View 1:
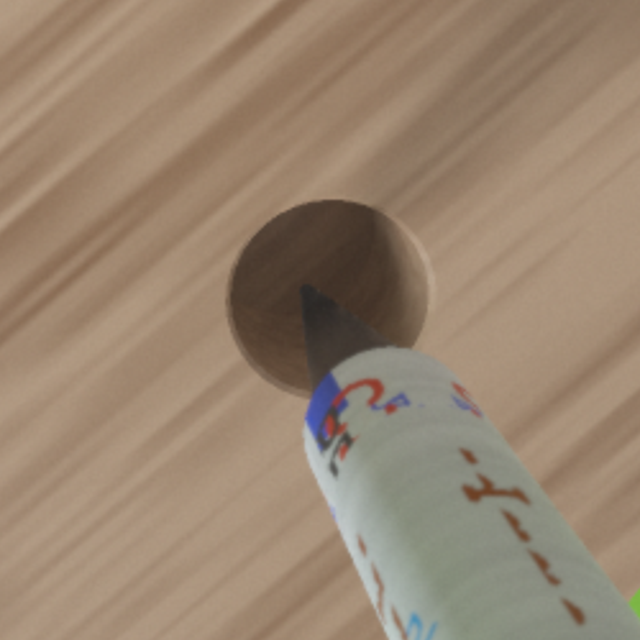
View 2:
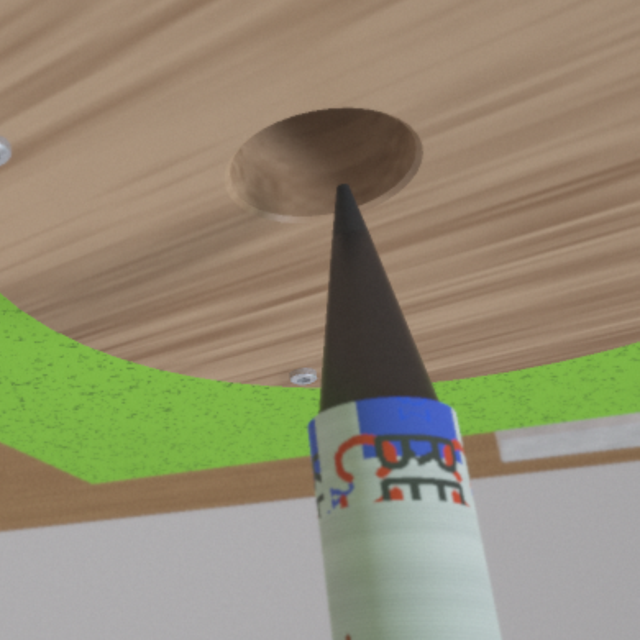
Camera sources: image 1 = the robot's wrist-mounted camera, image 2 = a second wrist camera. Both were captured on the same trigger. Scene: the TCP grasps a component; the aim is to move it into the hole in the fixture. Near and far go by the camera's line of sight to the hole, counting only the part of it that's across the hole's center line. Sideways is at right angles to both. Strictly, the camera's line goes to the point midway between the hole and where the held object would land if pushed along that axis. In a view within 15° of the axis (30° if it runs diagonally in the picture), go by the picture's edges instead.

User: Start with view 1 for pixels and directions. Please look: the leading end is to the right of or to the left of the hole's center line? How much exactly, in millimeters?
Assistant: left, 2.0 mm

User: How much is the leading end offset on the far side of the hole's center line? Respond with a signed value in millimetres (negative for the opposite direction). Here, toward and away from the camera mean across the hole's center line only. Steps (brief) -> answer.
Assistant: View 1: leading end at [306, 290], hole at [331, 299]
View 2: leading end at [342, 187], hole at [321, 171]
Let g be the gap along the axis, d the offset away from view 1's camera, and s the offset to the right in view 1
s ≈ -2.0 mm
In view 1 it looks -2.2 mm out along the axis: 0.44 g + 0.9 d + 0.01 s = -2.2
In view 2 it looks 2.7 mm out along the axis: 0.82 g - 0.57 d + 0.1 s = 2.7
Solving: g = 1.4 mm, d = -3.1 mm
So: -3.1
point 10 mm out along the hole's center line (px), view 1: [353, 334]
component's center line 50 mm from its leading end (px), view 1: [448, 529]
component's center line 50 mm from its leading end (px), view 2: [402, 565]
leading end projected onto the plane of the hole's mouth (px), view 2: [341, 179]
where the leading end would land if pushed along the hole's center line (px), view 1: [304, 286]

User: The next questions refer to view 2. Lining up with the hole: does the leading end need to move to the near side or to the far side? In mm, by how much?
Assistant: near side, 2.8 mm

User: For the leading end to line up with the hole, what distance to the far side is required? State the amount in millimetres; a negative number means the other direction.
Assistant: -2.8

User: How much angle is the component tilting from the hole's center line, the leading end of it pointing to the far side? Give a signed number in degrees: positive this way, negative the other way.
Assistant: 0
